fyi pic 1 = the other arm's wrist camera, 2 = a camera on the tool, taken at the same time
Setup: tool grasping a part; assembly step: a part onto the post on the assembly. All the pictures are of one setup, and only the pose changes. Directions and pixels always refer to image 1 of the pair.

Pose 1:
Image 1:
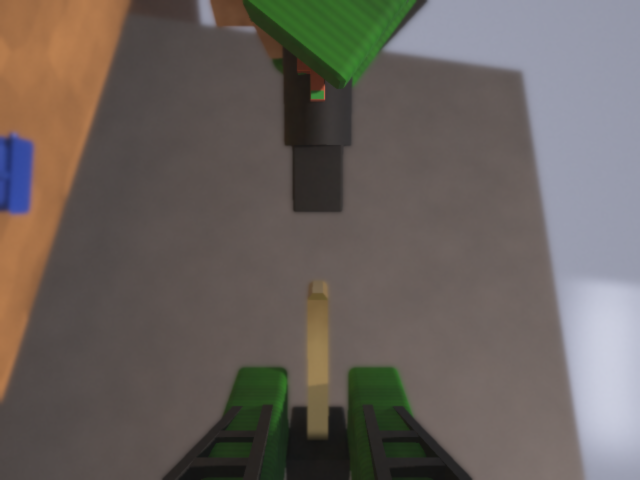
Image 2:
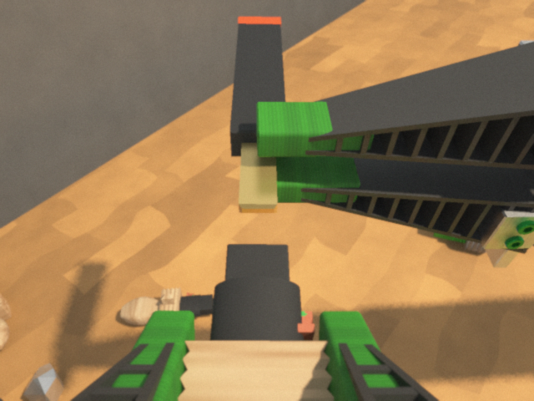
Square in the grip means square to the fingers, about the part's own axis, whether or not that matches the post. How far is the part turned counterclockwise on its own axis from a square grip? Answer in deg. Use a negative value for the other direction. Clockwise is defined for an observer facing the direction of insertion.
0
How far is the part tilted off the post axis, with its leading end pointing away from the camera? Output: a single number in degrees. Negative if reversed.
0
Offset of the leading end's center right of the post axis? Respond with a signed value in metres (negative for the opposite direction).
0.0000

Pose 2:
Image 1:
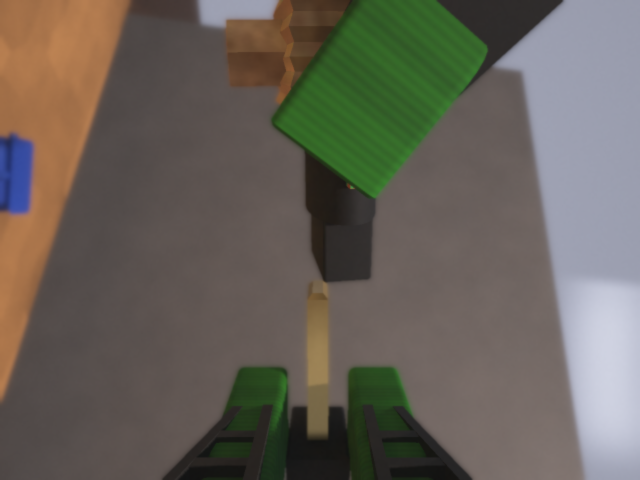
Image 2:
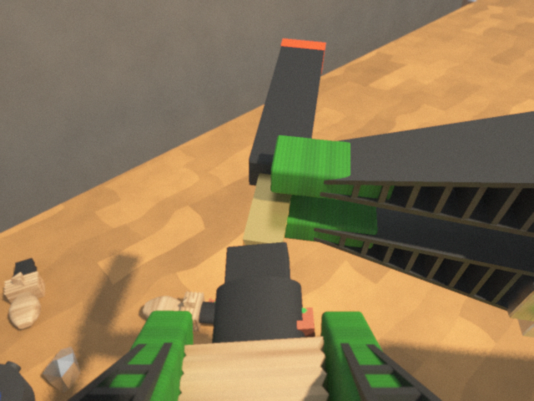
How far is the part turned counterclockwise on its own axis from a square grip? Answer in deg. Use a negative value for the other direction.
9
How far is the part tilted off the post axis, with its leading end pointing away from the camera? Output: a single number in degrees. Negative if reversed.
10
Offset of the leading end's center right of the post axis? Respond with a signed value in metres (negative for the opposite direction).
0.0037

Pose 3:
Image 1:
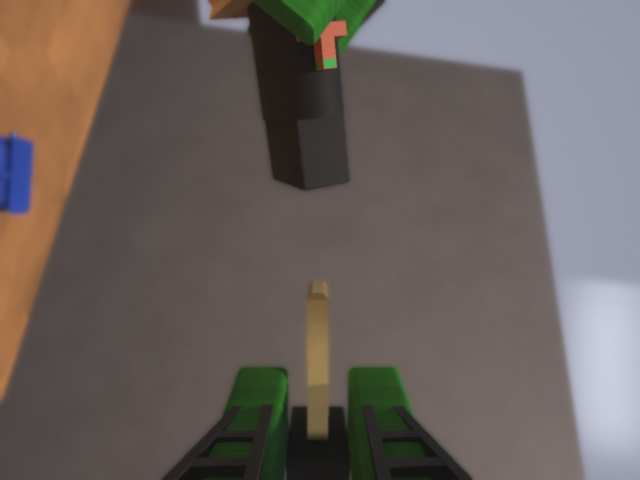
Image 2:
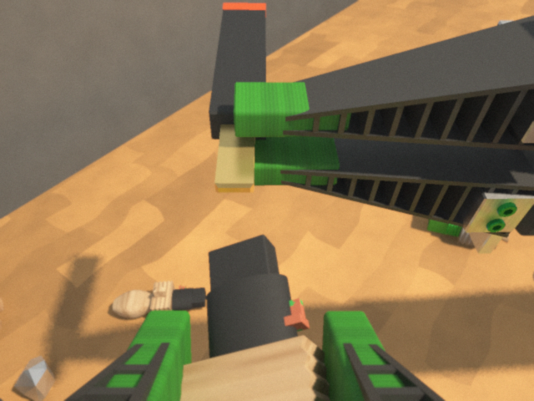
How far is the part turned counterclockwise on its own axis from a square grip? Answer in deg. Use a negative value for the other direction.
23
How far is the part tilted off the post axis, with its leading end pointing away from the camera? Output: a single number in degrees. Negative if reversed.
7
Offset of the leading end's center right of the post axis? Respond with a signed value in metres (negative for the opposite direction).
-0.0015
